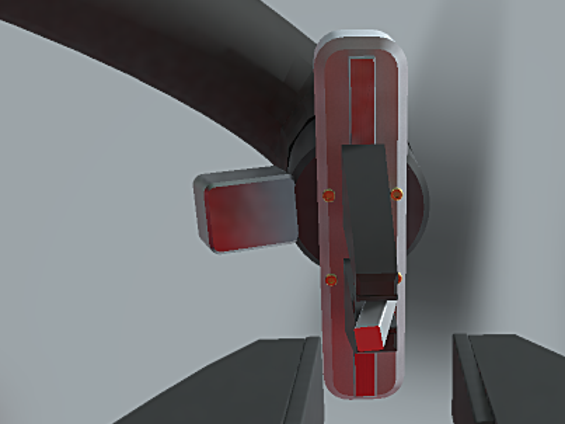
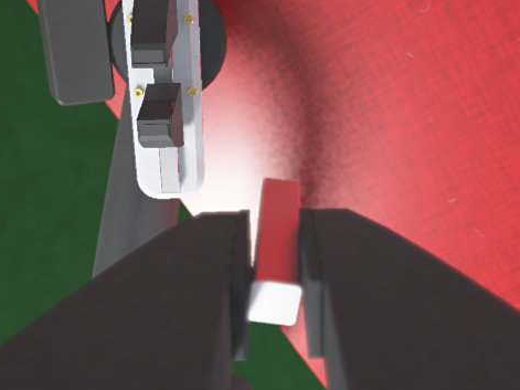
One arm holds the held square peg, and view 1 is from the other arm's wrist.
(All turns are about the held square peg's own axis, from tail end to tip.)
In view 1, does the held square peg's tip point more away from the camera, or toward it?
Toward
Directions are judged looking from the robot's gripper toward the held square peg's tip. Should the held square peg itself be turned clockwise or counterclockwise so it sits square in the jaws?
Counterclockwise
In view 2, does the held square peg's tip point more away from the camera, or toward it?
Away
